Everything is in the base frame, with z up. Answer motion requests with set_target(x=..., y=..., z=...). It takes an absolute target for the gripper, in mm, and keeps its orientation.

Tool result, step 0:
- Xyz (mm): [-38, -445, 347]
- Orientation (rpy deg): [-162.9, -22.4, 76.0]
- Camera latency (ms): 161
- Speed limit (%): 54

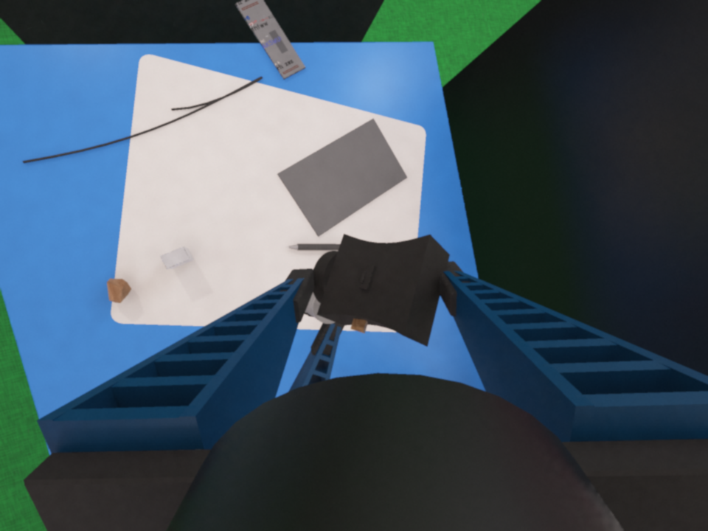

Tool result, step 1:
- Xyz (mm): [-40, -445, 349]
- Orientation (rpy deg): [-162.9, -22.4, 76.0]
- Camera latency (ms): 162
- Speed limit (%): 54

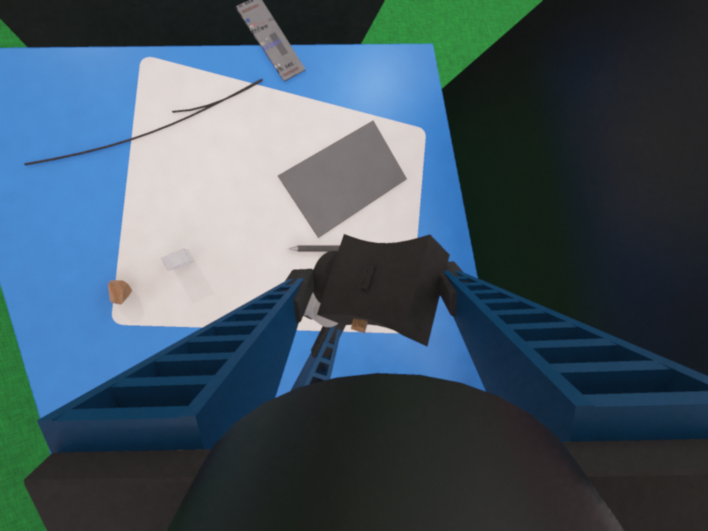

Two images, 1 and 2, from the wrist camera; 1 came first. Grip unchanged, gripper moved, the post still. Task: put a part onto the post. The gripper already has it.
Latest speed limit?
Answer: 54%
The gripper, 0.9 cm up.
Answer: set_target(x=-40, y=-445, z=358)
